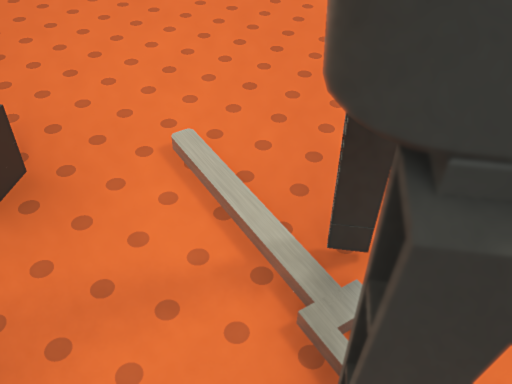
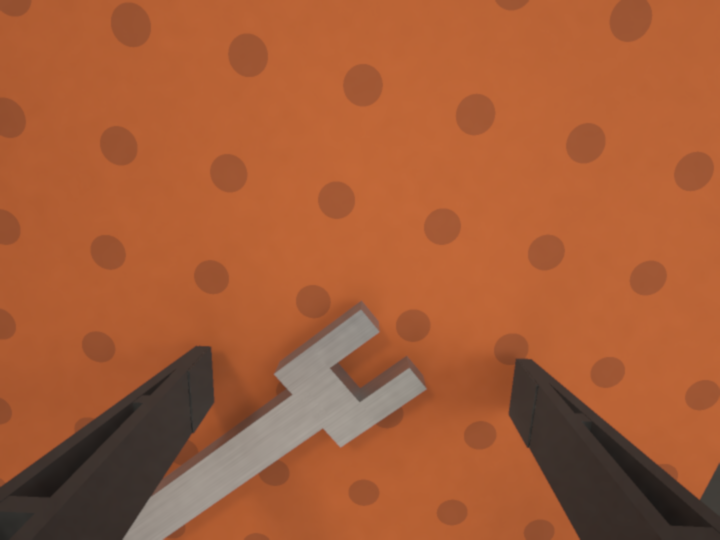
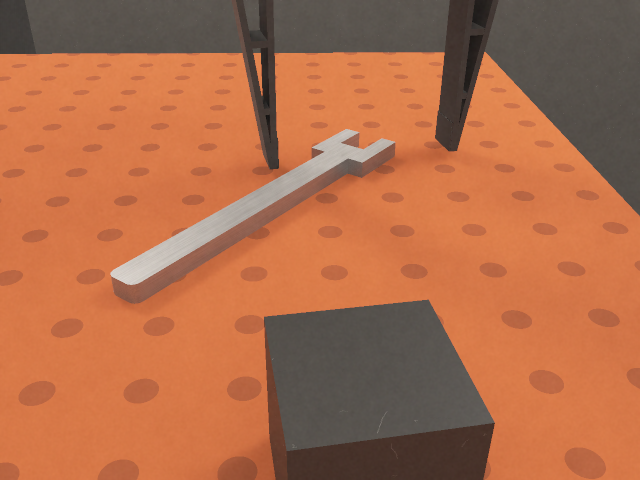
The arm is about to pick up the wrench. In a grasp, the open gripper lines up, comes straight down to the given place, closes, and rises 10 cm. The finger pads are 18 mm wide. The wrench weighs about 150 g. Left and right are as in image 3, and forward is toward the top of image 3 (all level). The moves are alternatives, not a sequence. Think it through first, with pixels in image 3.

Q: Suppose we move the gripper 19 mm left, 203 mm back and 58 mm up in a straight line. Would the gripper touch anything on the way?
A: Path of the gripper's tip: (360, 152) to (325, 312)
Height above the table: 4 mm to 62 mm
Nothing is in the way.
Answer: No

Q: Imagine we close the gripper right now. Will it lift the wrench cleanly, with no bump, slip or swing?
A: Open fingertips: (275, 161) and (441, 144)
Their height above the table: 4 mm
Way in: clear.
The fingers overlap it by 4 mm from their tips.
Width at the pads: 41 mm
Once gripped, the pads press on it head-on.
Weight: about 150 g
Center of mass: (281, 194), 53 mm horizontally from the middle of where it's gripped
The pads can hold that.
Answer: Yes

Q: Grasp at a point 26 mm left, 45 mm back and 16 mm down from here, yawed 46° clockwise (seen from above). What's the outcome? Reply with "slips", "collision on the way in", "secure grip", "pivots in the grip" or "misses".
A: Open fingertips: (231, 202) and (394, 253)
Their height above the table: -12 mm
Way in: a finger hits the table at (405, 221).
Answer: collision on the way in

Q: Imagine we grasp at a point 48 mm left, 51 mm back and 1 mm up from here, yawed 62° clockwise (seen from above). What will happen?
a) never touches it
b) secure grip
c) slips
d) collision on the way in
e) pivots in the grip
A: Open fingertips: (198, 167) and (321, 237)
Their height above the table: 5 mm
Way in: clear.
The fingers overlap it by 3 mm from their tips.
Width at the pads: 15 mm
Once gripped, the pads press on it head-on.
Weight: about 150 g
Center of mass: (281, 194), 12 mm horizontally from the middle of where it's gripped
The pads can hold that.
Answer: b

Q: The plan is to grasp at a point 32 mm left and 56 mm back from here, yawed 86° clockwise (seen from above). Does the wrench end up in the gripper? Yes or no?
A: Open fingertips: (265, 164) and (324, 258)
Their height above the table: 4 mm
Way in: clear.
The fingers overlap it by 3 mm from their tips.
Width at the pads: 25 mm
Once gripped, the pads press on it head-on.
Weight: about 150 g
Center of mass: (281, 194), 1 mm horizontally from the middle of where it's gripped
The pads can hold that.
Answer: Yes

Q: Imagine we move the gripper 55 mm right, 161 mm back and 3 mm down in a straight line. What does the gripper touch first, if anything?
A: Path of the gripper's tip: (360, 152) to (585, 394)
Height above the table: 4 mm to 1 mm
After 13 mm, a finger hits the wrench at (286, 173).
Answer: The wrench

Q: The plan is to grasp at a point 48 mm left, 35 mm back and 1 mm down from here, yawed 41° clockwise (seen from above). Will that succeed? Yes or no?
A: Open fingertips: (179, 167) and (342, 207)
Their height above the table: 3 mm
Way in: clear.
The fingers overlap it by 5 mm from their tips.
Width at the pads: 12 mm
Once gripped, the pads press on it head-on.
Weight: about 150 g
Center of mass: (281, 194), 4 mm horizontally from the middle of where it's gripped
The pads can hold that.
Answer: Yes
